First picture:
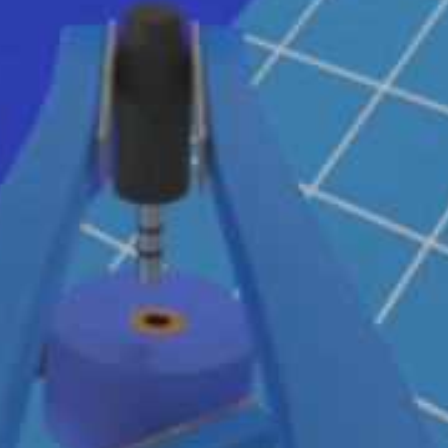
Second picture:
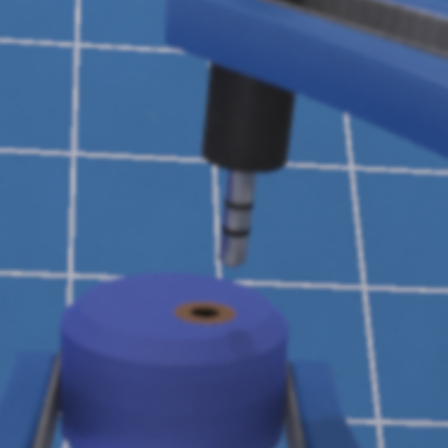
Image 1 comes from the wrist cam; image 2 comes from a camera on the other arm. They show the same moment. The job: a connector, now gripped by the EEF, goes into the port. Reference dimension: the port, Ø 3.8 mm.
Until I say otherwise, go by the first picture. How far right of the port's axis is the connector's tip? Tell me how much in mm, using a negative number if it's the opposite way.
-1.5
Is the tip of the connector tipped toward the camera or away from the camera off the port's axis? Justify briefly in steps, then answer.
If it were straight, the connector would be seen about 65° from end-on
It's seen about 58° from end-on
Its back end leans 65 - 58 = 7° toward the camera, so its tip points away from the camera
=> away
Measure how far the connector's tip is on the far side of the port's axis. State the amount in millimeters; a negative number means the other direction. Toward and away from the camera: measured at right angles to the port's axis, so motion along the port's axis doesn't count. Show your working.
The first picture: tip at [150, 279], port at [157, 320]
The second picture: tip at [232, 262], port at [204, 312]
Let g be the gap along the axis, d the offset away from the first picture's camera, and s the offset to the right in the first picture
s ≈ -1.5 mm
In the first picture it looks 5.2 mm out along the axis: 0.9 g + 0.44 d = 5.2
In the second picture it looks 3.1 mm across the axis (right is positive): -0.74 d + 0.67 s = 3.1
Solving: g = 8.5 mm, d = -5.5 mm
=> -5.5
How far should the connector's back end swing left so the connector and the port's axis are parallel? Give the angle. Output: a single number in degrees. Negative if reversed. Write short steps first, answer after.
Tip at [150, 279]
30 mm back along its center line: [152, 73]
If it were straight, that would be at [169, 63]
The difference has a component of 15.3 px left
At about 7.8 px/mm, that's 15.3 / 7.8 = 2.0 mm
Its back end leans asin(2.0 / 30) = 4° that way, so its tip points right
=> -4
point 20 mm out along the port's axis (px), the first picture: [169, 183]
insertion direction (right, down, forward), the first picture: [-0.09, 0.98, 0.18]
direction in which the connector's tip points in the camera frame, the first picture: [-0.02, 0.95, 0.31]
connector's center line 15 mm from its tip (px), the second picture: [245, 148]
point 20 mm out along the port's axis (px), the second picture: [211, 160]
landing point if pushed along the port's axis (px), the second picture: [228, 327]
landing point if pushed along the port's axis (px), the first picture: [144, 338]
